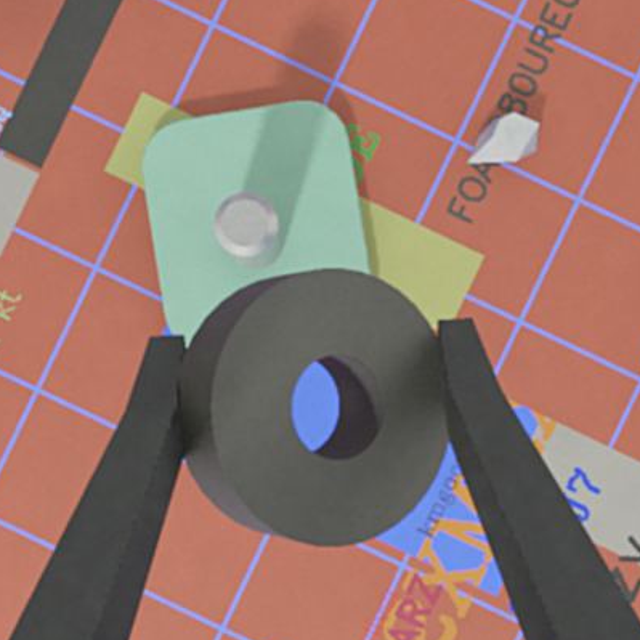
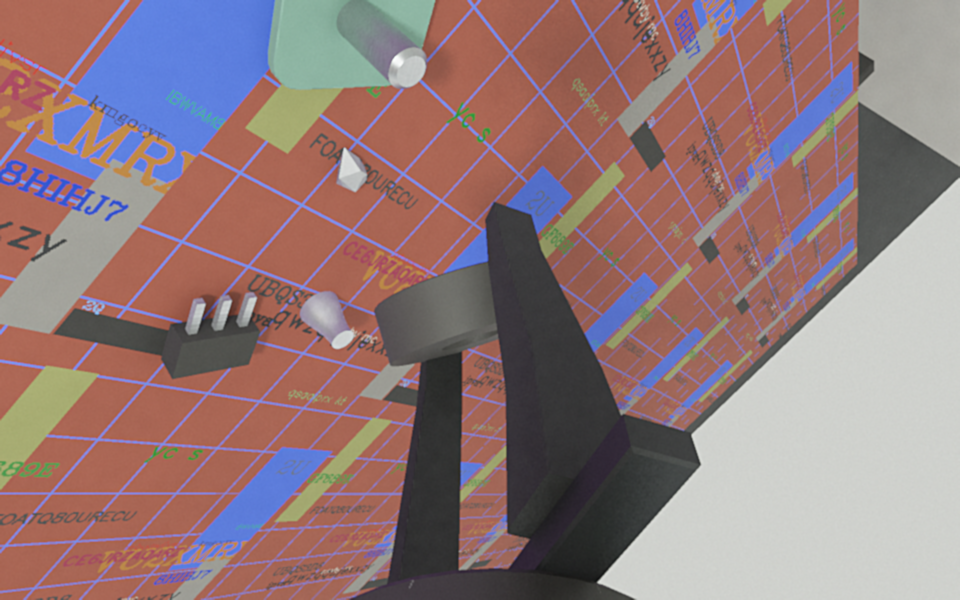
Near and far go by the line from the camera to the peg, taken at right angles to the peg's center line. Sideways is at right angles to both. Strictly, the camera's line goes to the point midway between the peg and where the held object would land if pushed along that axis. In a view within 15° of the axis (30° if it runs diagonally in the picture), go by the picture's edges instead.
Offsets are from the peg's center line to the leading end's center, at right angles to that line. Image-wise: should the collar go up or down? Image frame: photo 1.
Up
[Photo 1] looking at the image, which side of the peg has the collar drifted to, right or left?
right
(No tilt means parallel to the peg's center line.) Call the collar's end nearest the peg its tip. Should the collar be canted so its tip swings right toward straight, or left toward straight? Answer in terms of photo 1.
Right
